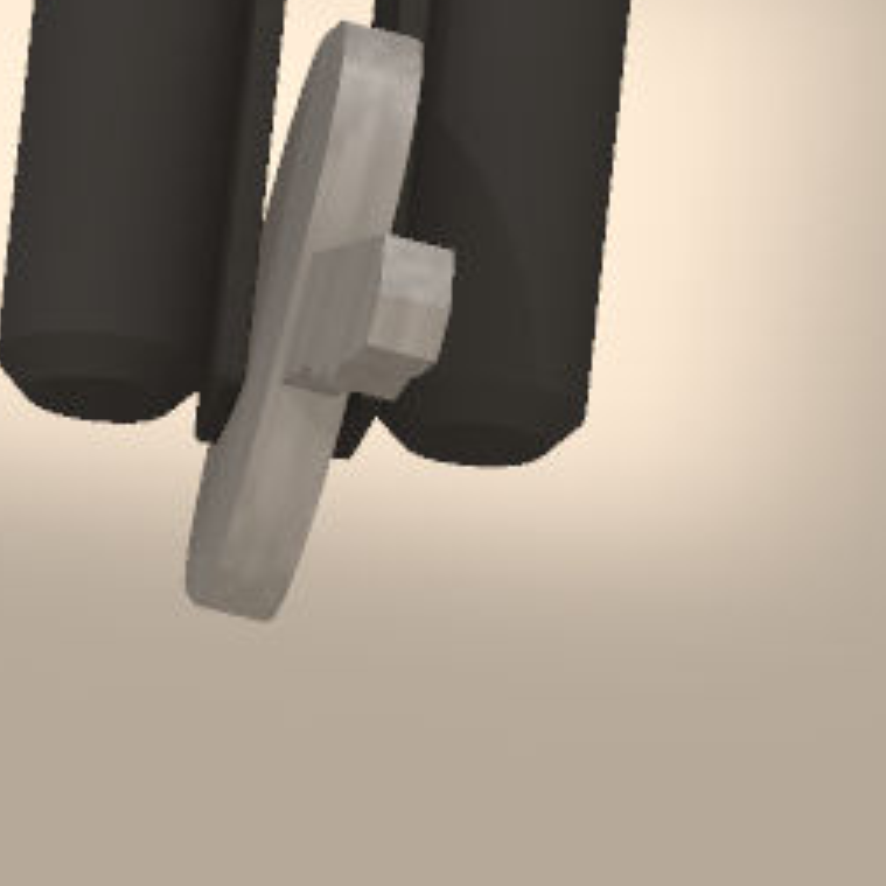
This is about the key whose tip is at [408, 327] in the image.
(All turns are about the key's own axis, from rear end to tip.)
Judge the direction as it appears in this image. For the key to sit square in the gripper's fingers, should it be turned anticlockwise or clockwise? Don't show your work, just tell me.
anticlockwise
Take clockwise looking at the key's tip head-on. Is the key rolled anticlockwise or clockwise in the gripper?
clockwise
